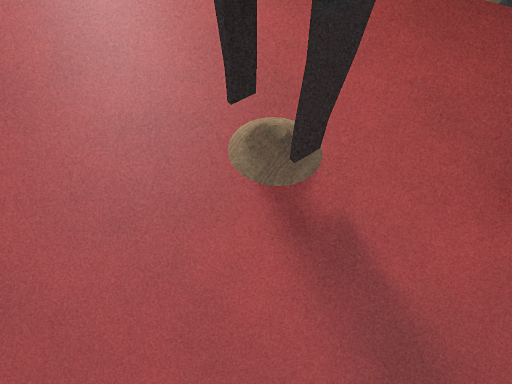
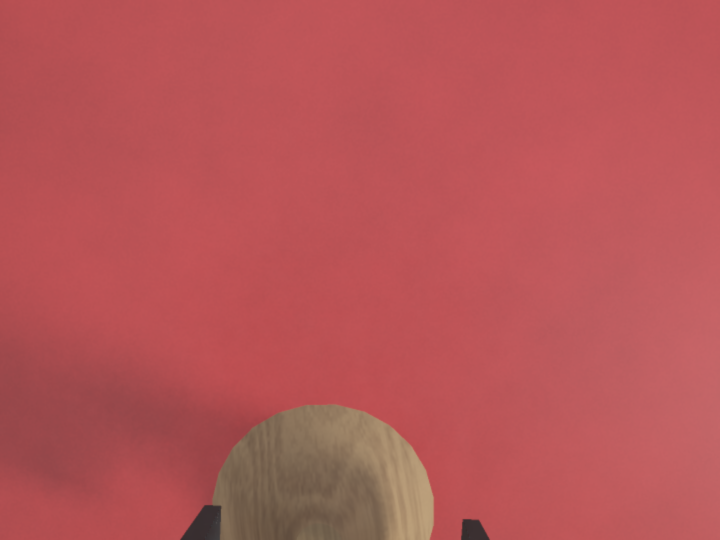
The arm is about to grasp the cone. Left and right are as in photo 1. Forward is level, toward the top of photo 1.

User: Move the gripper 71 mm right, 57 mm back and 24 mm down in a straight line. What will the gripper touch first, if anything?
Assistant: The cone
